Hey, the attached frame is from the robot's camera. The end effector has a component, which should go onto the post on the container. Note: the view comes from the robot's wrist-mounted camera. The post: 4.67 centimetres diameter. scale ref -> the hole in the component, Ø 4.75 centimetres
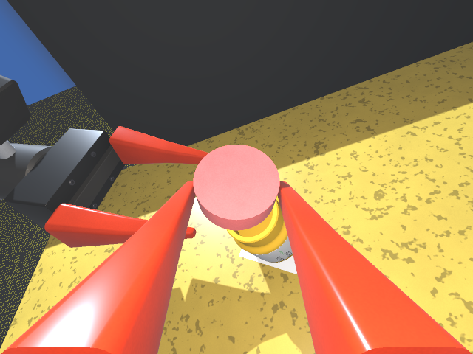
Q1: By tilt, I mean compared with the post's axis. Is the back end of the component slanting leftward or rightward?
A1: It slants rightward.

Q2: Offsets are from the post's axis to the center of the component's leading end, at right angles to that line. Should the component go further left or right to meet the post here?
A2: left
